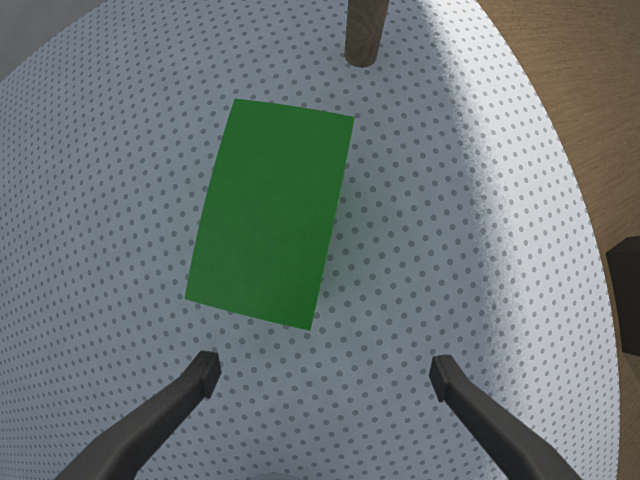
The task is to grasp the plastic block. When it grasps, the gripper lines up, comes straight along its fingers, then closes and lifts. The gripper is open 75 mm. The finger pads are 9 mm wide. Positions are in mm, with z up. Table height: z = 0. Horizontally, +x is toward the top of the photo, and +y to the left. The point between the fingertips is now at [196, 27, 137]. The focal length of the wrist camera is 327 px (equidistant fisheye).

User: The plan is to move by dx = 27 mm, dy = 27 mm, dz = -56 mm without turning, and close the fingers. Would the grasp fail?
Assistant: Yes

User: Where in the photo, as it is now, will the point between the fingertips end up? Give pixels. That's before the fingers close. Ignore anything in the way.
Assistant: [272, 281]

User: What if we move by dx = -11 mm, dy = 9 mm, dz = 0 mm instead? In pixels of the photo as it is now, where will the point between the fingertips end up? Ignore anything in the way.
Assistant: [300, 395]

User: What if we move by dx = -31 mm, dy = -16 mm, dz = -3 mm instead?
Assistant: [367, 437]
